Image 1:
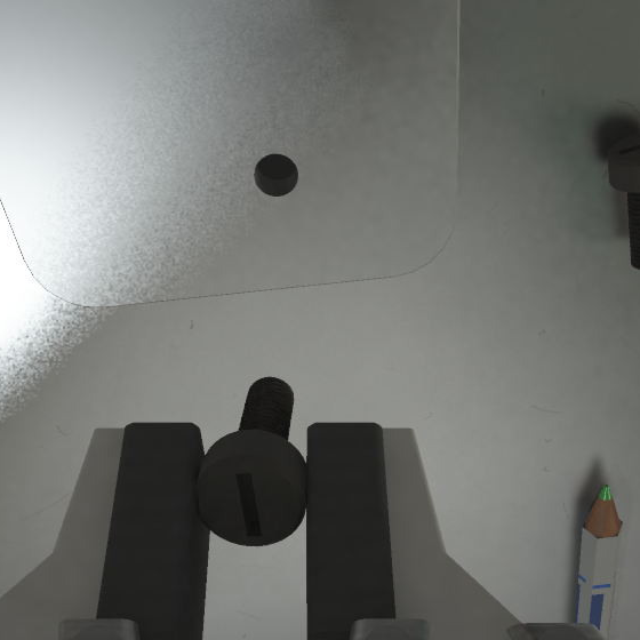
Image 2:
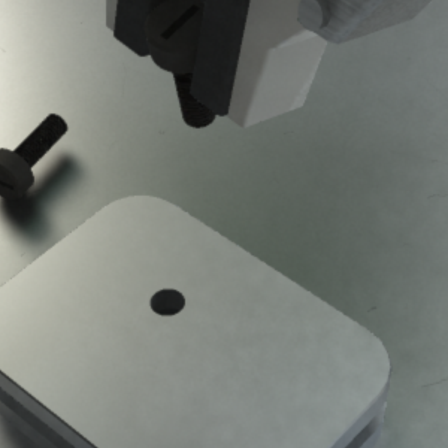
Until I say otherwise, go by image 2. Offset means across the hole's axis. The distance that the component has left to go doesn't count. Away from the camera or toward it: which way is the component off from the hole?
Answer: away
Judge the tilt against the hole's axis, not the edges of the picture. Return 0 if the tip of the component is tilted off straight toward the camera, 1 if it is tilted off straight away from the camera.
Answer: 1
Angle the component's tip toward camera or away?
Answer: toward
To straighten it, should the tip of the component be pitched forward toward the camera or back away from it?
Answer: The tip should be pitched forward toward the camera.
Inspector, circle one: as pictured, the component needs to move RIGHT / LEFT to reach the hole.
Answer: Left
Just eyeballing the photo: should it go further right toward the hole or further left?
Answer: It should go further left.
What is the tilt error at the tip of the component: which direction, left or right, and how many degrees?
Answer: Right, 6°
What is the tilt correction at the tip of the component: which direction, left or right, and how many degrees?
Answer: Left, 6°
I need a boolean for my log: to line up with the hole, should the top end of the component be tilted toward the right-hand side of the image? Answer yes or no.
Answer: yes
